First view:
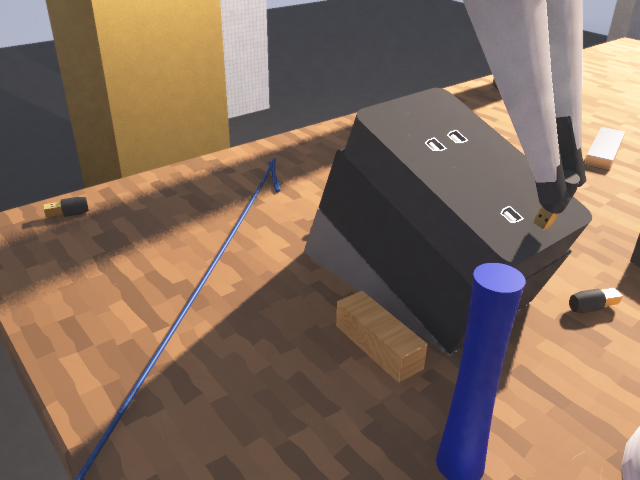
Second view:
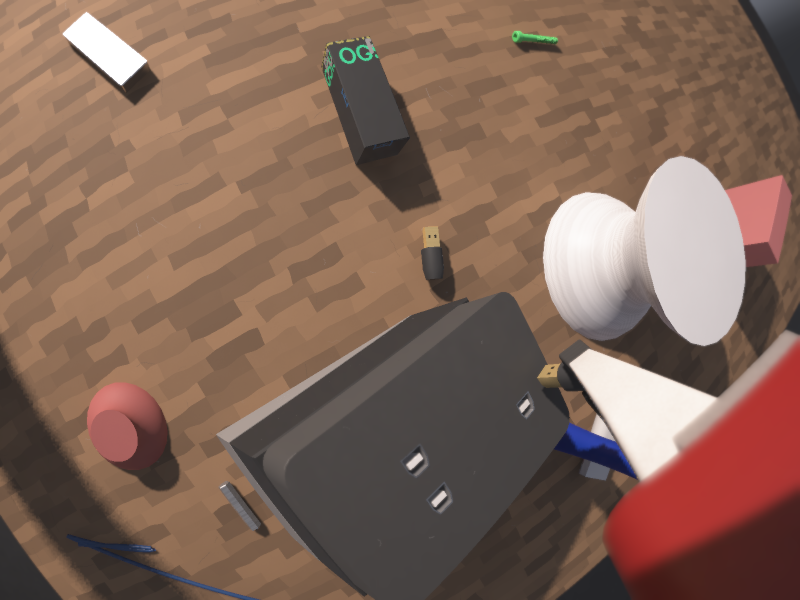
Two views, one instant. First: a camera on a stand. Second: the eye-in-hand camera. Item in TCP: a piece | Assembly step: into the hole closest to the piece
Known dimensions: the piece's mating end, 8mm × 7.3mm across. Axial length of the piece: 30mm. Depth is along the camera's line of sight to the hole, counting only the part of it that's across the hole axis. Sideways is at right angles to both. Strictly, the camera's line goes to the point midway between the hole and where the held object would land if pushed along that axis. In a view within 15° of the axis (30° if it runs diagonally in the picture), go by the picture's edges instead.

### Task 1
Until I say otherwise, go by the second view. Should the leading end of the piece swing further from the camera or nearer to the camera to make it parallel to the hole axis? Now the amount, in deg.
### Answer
3° nearer
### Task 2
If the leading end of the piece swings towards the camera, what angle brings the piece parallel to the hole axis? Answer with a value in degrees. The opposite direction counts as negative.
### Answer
3
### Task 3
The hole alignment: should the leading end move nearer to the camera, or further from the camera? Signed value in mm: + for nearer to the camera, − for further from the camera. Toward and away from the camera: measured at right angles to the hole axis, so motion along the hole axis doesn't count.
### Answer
8.1
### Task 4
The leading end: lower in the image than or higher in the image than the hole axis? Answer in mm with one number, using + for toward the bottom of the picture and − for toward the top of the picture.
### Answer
-11.8
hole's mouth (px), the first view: (511, 215)
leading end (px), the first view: (541, 223)
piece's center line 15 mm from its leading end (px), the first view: (555, 200)
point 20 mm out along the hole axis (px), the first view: (529, 186)
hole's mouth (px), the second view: (526, 406)
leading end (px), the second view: (545, 377)
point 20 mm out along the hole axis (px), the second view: (564, 404)
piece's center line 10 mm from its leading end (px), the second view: (562, 376)
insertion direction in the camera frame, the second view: [-0.53, 0.20, 0.82]
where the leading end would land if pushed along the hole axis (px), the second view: (537, 378)
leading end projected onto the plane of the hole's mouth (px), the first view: (537, 229)
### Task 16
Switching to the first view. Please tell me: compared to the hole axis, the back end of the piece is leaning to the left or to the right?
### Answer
left
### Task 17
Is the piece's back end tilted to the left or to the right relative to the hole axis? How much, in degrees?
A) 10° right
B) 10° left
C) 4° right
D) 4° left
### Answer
D
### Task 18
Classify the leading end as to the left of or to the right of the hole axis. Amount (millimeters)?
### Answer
14.3 mm right
